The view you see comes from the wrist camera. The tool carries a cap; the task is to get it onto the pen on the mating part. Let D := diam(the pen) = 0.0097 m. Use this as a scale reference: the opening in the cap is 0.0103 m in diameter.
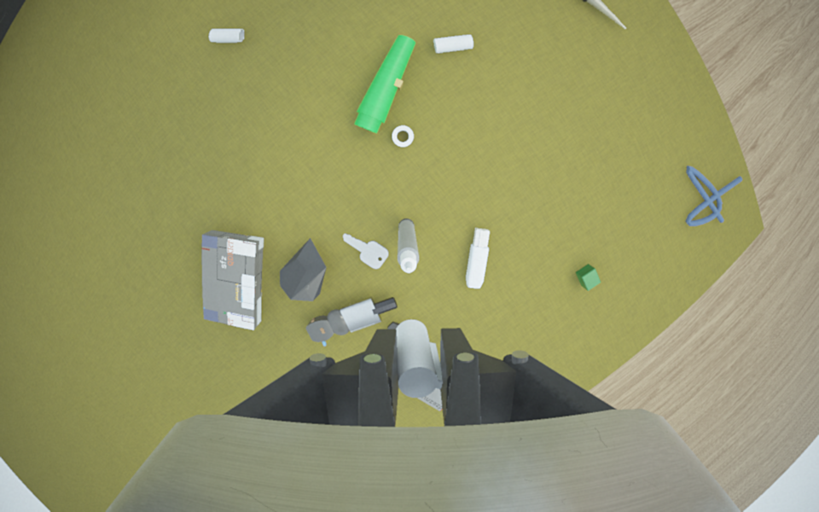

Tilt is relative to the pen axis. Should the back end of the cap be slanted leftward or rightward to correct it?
It should be slanted leftward.
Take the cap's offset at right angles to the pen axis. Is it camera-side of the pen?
No.
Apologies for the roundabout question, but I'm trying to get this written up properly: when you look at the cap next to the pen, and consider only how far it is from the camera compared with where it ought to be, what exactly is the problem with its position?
It's too far from the camera
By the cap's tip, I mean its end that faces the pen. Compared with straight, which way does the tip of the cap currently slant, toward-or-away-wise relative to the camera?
Toward the camera
